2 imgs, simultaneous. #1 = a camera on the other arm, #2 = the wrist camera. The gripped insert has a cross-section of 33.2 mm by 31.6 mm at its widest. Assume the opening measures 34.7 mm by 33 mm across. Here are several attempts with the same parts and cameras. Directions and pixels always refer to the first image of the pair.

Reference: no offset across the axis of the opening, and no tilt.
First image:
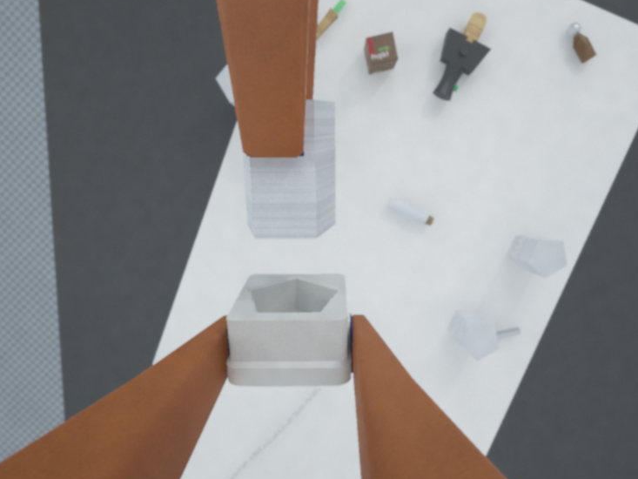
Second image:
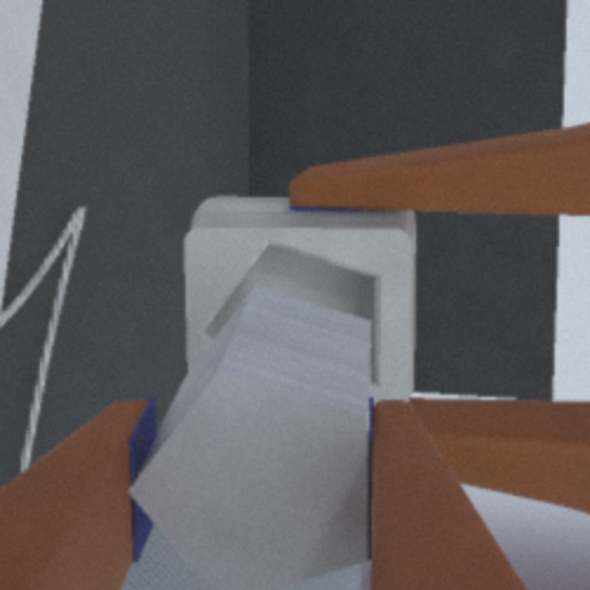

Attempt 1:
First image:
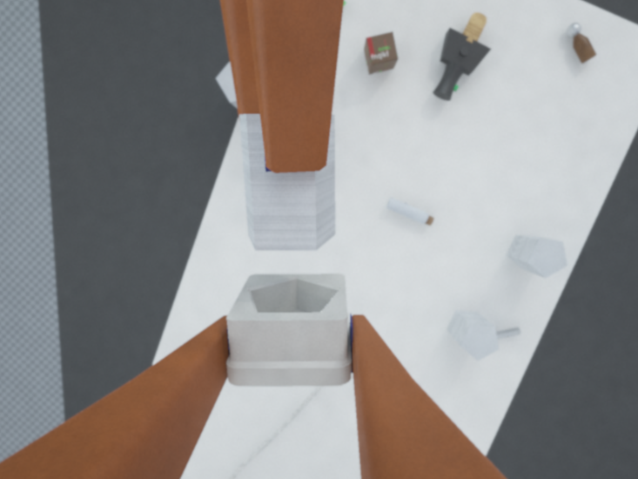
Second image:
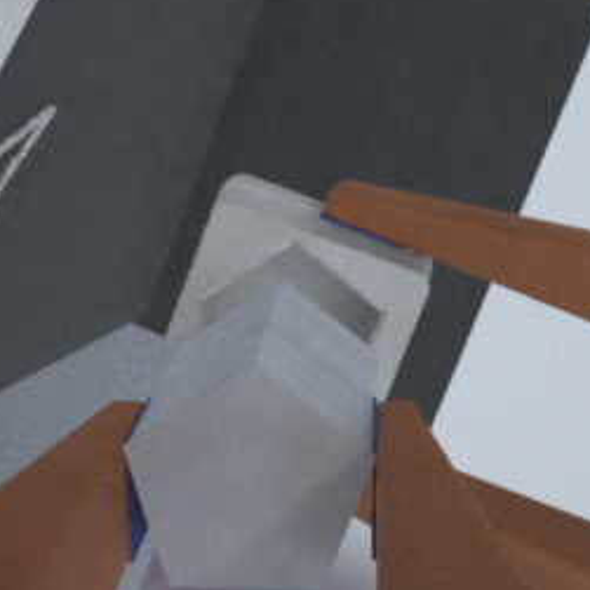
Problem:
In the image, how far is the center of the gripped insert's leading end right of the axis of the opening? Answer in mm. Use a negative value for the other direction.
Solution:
-0.1
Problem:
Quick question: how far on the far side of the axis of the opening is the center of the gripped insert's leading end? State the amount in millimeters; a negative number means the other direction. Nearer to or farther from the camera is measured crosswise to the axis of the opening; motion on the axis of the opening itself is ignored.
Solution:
0.0
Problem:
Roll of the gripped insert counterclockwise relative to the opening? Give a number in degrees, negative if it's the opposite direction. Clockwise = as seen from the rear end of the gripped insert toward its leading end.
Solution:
0
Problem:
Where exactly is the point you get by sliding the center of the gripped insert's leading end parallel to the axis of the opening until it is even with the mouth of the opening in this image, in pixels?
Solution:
x=292, y=294
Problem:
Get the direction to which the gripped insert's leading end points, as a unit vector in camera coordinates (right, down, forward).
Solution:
[0.00, 0.95, 0.30]
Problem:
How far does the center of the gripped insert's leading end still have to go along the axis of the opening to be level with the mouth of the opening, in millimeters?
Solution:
22.0 mm

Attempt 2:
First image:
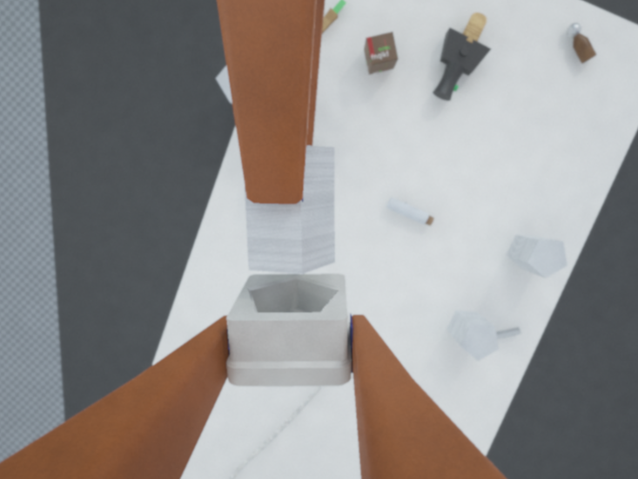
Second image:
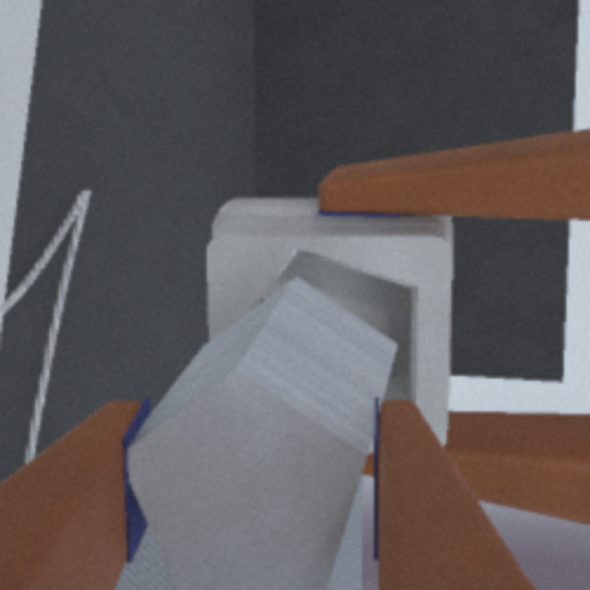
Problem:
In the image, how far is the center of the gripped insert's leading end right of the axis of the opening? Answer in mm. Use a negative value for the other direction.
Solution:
-0.6
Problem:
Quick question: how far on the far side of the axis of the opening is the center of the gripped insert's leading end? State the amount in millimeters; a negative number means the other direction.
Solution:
4.3
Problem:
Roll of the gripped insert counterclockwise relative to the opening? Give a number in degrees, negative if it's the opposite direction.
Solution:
-15
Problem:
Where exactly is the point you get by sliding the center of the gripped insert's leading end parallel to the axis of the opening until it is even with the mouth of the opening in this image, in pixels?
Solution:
x=290, y=289
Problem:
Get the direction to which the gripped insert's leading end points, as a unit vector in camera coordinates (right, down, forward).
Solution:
[0.00, 0.98, 0.20]
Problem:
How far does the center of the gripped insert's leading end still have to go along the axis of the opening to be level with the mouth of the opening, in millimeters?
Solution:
11.0 mm

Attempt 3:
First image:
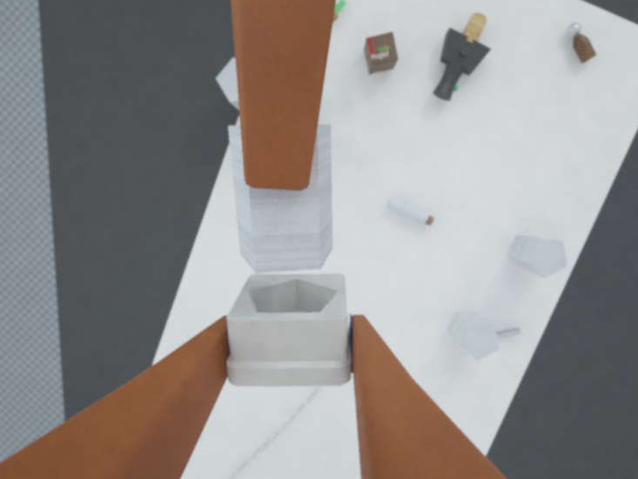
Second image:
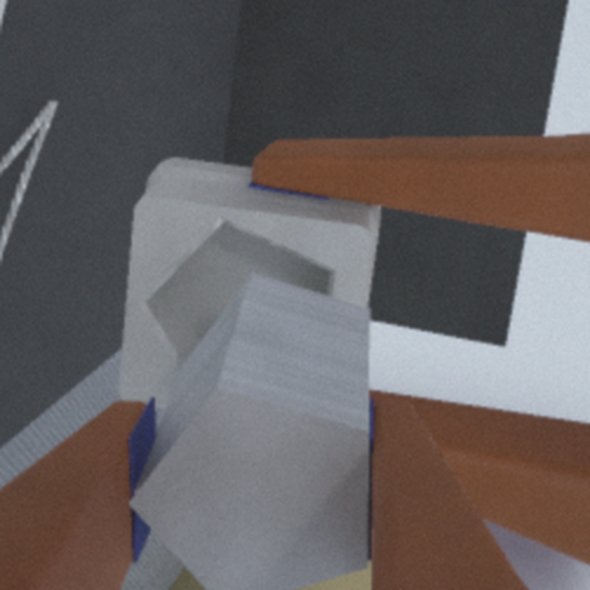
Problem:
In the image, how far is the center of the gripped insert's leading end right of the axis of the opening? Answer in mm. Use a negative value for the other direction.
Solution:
-1.3
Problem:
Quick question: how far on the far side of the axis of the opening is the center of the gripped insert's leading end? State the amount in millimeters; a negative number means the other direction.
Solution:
-9.6
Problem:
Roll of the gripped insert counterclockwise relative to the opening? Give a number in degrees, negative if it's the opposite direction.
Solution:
8
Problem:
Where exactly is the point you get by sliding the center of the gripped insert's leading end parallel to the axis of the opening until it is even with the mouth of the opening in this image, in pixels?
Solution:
x=289, y=305
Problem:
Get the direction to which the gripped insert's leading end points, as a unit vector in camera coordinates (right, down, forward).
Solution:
[0.01, 0.95, 0.32]
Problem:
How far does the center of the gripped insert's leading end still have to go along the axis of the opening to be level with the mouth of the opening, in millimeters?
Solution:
18.5 mm
